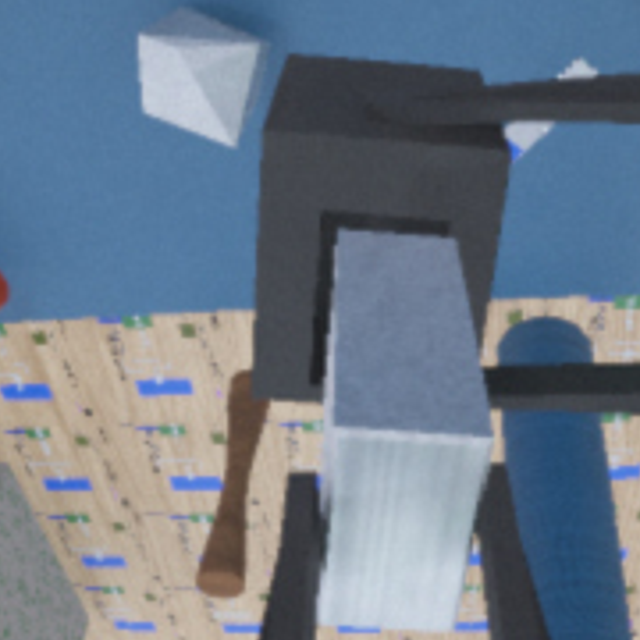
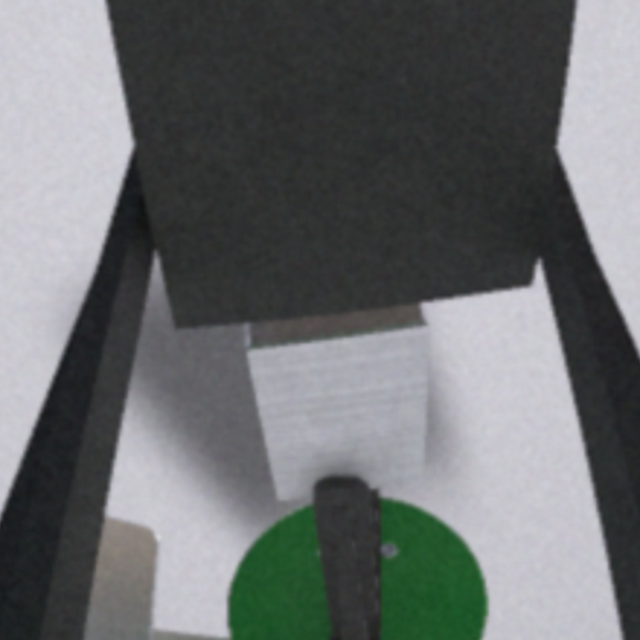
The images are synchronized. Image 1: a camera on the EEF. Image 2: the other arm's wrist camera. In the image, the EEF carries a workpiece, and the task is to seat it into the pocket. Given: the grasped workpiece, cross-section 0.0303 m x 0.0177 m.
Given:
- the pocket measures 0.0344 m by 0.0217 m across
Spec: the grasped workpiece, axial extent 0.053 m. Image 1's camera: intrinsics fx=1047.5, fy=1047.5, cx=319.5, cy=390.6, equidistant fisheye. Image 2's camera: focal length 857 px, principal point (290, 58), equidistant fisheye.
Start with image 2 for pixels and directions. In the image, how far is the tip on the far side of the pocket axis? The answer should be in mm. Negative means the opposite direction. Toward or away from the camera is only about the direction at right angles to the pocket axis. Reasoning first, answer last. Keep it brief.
Image 2: tip at (331, 297), pocket at (368, 216)
Image 1: tip at (387, 319), pocket at (376, 306)
Let g be the gap along the axis, d the offset away from image 2's camera, and s the offset to the right in image 2
s ≈ -6.3 mm
In image 2 it looks 14.0 mm out along the axis: 0.73 g - 0.68 d - 0.02 s = 14.0
In image 1 it looks 1.6 mm across the axis (right is positive): -1.0 d + 0.03 s = 1.6
Solving: g = 17.3 mm, d = -1.8 mm
Final answer: -1.8

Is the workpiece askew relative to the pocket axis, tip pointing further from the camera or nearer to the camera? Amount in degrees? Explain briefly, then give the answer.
Tip at (331, 297)
50 mm back along its center line: (345, 452)
If it were straight, that would be at (337, 449)
The difference has a component of 3.2 px nearer to the camera
At about 3.9 px/mm, that's 3.2 / 3.9 = 0.8 mm
Its tail end leans asin(0.8 / 50) = 1° that way, so its tip points further from the camera
Final answer: further, 1°

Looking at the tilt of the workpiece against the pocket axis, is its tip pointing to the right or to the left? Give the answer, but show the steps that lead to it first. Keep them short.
Tip at (331, 297)
50 mm back along its center line: (345, 452)
If it were straight, that would be at (337, 449)
The difference has a component of 7.7 px to the right
At about 4.72 px/mm, that's 7.7 / 4.72 = 1.6 mm
Its tail end leans asin(1.6 / 50) = 2° that way, so its tip points to the left
Final answer: left

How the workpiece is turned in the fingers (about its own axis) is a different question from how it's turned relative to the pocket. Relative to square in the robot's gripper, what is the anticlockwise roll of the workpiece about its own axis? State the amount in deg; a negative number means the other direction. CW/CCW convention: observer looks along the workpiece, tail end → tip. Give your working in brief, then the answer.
Across its tip, its midline runs from (247, 307) to (414, 285)
Square in the fingers, that would run from (247, 299) to (416, 293)
So it's rolled about 8° clockwise
Final answer: -8

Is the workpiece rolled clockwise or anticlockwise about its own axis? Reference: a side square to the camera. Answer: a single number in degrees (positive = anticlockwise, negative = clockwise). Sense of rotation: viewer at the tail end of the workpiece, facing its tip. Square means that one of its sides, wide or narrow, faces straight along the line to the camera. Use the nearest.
-3
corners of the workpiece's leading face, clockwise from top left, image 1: (342, 232), (449, 240), (427, 399), (329, 392)
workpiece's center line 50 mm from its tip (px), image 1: (398, 526)
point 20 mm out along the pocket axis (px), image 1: (376, 363)
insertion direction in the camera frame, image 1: [0.04, -0.52, 0.85]
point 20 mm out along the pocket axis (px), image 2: (368, 299)
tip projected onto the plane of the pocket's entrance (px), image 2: (328, 225)
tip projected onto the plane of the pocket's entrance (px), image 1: (385, 273)

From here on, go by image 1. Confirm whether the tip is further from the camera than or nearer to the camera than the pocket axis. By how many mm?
nearer, 6.3 mm

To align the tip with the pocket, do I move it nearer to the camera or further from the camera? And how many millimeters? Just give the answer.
further, 6.3 mm
